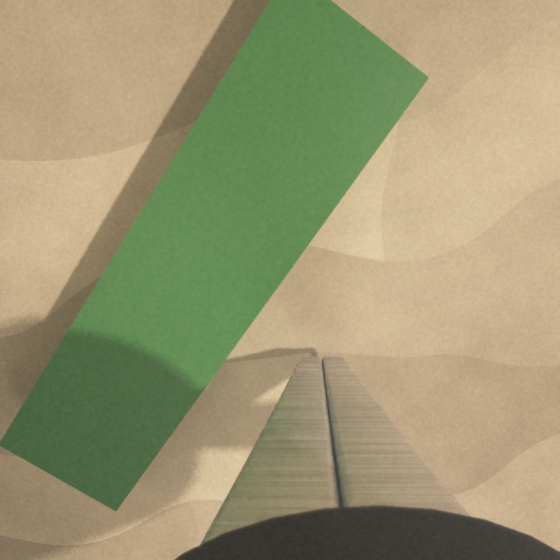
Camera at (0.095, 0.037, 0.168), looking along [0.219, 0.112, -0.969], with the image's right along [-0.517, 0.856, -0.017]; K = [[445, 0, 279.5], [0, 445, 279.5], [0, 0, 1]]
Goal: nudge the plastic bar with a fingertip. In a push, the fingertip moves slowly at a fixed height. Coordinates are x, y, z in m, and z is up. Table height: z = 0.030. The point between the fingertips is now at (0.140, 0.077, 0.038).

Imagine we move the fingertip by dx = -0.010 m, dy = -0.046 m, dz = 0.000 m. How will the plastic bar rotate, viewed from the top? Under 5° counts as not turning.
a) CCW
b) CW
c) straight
a
